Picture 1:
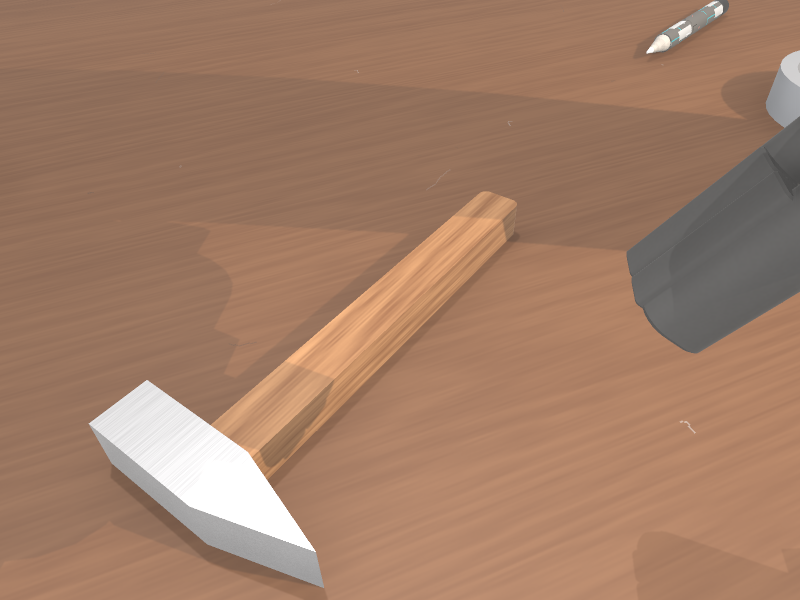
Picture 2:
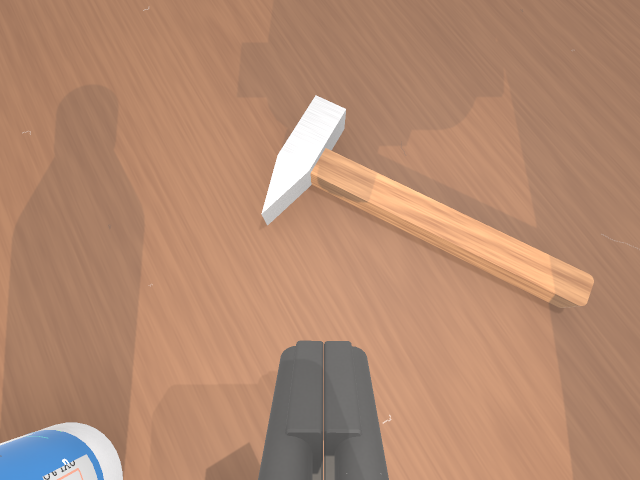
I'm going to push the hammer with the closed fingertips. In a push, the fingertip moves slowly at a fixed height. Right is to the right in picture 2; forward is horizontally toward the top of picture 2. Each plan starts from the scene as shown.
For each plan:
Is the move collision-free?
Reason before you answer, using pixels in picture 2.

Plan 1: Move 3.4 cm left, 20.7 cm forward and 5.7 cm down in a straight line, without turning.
Path of the gripper's tip: [323, 365] to [271, 17]
Height above the table: 8.5 cm to 2.8 cm
Nothing is in the way.
Answer: Yes.

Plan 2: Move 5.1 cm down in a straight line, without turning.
Path of the gripper's tip: [323, 365] to [323, 354]
Height above the table: 8.5 cm to 3.4 cm
Nothing is in the way.
Answer: Yes.
